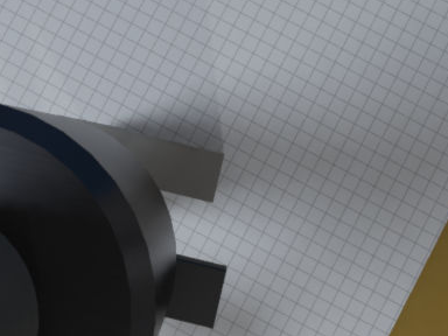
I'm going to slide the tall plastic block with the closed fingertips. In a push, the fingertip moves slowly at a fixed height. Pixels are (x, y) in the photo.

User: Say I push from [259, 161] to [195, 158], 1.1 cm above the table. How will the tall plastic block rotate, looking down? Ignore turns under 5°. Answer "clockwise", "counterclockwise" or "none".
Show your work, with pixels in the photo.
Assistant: In the photo, it goes mostly left.
The center of mass is at [150, 156]. Projected to the push's height, it's at [158, 156].
The push's line passes through the center of mass.
Pushing left, through the center of mass, slides it with almost no turn.
Answer: none
